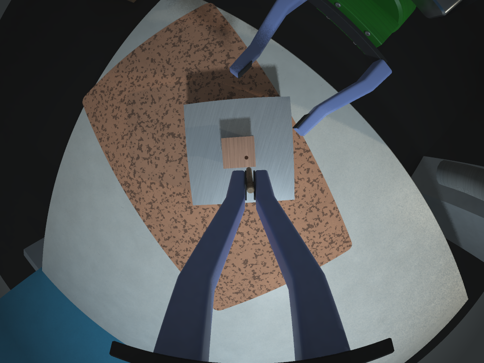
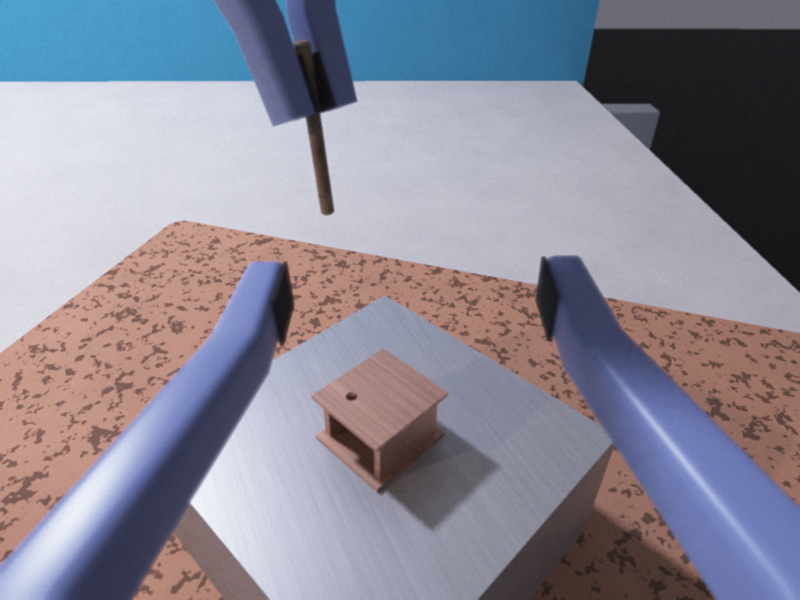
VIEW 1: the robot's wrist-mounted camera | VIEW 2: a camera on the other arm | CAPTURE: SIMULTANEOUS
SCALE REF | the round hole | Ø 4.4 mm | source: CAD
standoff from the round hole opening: 76.9 mm
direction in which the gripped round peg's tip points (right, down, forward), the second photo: [0.07, 0.84, 0.53]
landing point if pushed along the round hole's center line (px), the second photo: x=339, y=395
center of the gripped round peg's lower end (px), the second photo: x=327, y=213
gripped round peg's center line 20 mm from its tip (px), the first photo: x=249, y=176
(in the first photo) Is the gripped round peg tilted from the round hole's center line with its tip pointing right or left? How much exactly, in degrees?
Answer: left, 1°
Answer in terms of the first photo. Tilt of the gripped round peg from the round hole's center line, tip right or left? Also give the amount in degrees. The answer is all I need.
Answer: left, 1°
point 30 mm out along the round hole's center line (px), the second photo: x=348, y=335
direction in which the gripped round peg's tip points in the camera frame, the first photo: [0.00, -0.30, 0.96]
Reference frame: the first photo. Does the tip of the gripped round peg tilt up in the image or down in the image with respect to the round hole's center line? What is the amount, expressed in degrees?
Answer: up, 6°
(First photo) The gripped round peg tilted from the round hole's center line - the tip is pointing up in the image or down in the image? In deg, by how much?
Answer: up, 6°
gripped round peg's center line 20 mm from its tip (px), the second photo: x=317, y=147
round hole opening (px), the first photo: x=246, y=157
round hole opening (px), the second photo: x=351, y=396
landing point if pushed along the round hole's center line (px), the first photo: x=248, y=160
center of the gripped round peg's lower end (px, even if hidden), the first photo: x=248, y=169
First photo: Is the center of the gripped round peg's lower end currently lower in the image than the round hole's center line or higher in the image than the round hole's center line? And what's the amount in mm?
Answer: lower, 3.4 mm
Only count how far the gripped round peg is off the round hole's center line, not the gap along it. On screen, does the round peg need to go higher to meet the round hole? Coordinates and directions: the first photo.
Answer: Yes
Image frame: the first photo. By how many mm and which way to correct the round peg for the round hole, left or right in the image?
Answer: 3.0 mm left
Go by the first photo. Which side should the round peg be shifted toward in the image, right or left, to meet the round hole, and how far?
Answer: Left, 3.0 mm
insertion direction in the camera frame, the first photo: [0.02, -0.20, 0.98]
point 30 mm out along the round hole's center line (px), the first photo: x=245, y=159
